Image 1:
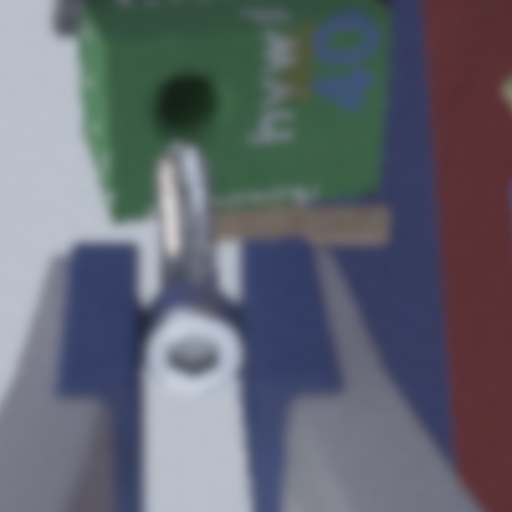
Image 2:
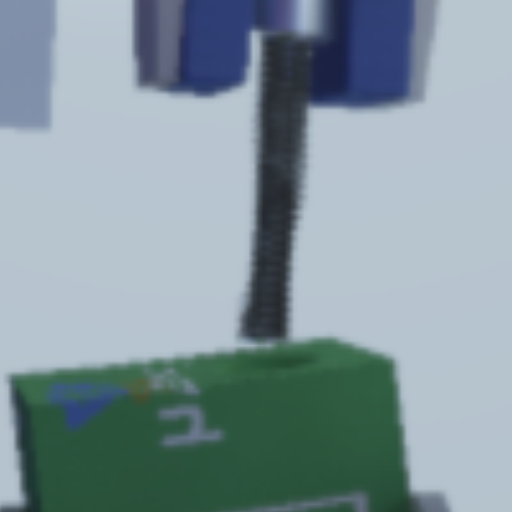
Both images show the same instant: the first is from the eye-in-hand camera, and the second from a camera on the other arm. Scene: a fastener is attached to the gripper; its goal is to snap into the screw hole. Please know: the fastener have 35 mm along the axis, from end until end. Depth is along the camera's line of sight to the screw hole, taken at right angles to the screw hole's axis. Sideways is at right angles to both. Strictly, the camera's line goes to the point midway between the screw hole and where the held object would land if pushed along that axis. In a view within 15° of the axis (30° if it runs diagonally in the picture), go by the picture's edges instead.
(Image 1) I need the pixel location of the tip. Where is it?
(182, 167)
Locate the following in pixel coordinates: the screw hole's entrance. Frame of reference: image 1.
(191, 108)
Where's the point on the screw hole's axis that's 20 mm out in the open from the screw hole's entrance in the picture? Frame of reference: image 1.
(237, 189)
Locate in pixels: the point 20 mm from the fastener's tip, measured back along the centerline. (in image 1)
(188, 262)
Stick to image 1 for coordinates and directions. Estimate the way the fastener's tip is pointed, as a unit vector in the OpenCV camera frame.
[0.03, -0.54, 0.84]
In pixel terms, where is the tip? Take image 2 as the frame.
(265, 341)
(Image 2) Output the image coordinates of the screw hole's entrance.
(268, 363)
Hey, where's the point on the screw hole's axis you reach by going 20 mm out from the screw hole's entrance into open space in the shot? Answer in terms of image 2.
(244, 154)
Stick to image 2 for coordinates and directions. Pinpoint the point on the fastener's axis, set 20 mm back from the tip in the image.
(280, 139)
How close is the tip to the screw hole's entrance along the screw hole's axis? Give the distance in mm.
1 mm
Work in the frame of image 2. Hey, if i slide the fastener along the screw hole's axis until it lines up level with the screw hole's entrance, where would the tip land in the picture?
(267, 354)
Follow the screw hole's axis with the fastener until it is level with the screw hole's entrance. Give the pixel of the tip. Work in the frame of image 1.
(180, 162)
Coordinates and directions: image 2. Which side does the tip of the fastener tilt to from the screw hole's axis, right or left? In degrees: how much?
10° left
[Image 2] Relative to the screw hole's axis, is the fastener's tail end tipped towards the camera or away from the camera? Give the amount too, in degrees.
4° away
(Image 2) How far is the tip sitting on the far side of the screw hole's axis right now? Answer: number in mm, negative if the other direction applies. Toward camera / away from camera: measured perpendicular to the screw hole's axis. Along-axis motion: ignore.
7
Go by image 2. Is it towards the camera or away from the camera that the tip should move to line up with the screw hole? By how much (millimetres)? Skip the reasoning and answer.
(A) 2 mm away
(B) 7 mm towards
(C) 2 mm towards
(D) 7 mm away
B
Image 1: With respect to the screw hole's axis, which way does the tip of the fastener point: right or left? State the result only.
right
